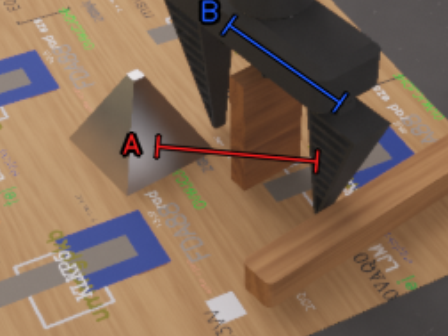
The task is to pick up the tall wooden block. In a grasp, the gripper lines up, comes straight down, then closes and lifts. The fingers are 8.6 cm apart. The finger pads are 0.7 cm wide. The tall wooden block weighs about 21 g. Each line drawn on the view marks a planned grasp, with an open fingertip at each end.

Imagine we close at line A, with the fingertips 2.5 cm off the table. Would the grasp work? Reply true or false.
false
